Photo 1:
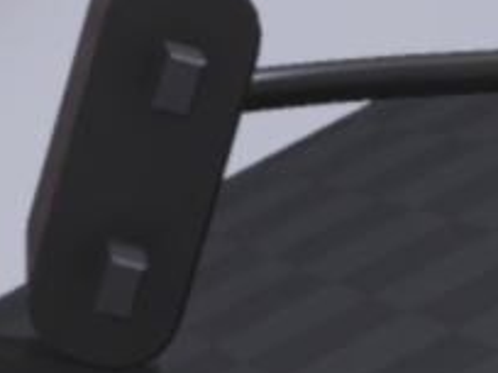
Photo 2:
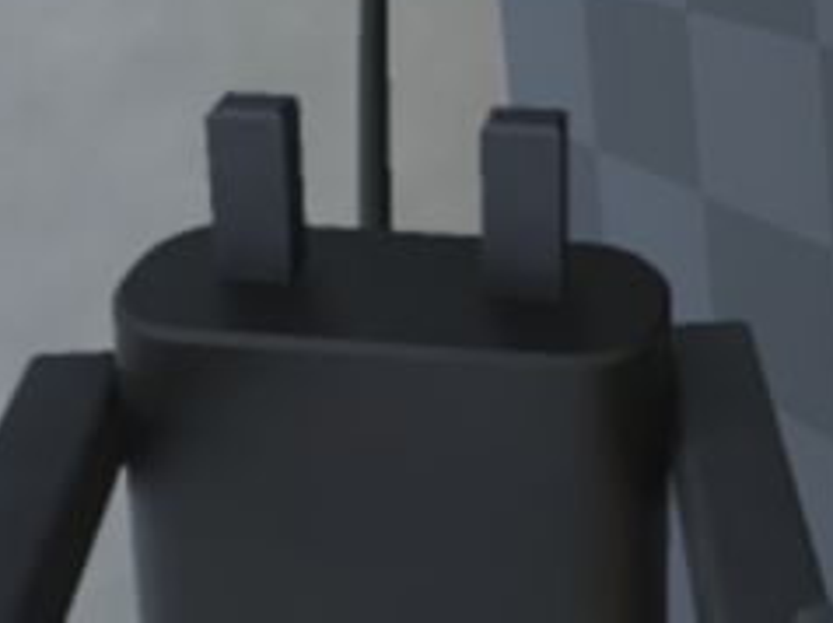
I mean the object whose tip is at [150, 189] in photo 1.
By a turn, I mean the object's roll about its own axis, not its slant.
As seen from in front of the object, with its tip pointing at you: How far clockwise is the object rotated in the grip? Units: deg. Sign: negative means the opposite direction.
12
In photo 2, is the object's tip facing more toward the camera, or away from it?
toward
